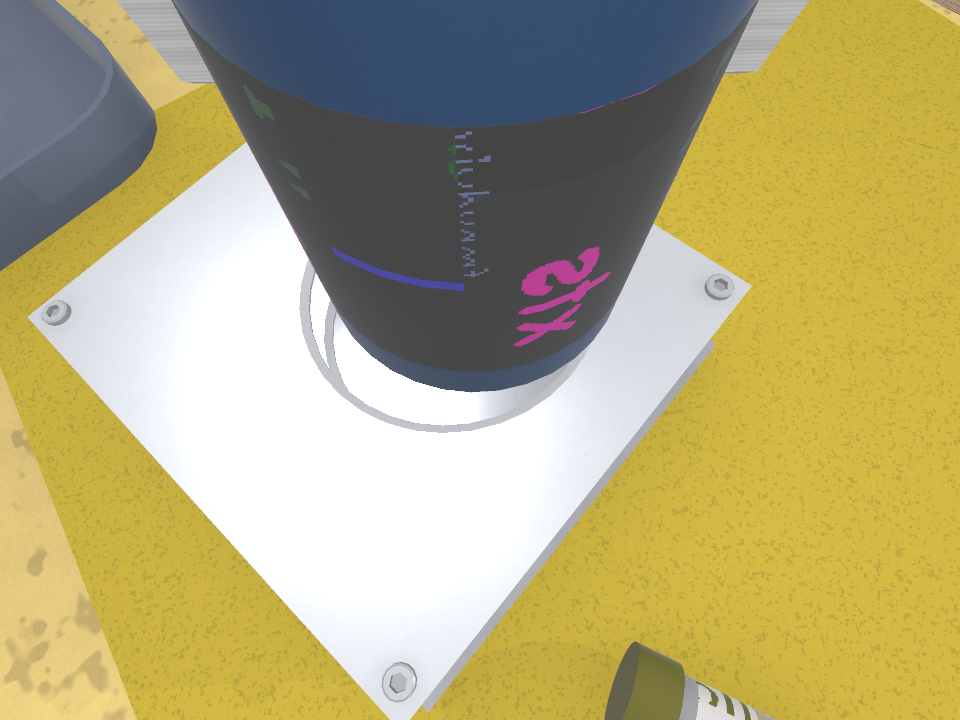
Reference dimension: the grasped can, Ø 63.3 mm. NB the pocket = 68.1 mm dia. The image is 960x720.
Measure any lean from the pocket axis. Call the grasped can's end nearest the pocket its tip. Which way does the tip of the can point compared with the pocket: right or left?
Left
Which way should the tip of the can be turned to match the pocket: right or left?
Right
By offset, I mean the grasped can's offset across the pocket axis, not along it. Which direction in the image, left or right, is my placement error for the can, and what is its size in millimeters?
Right, 7 mm
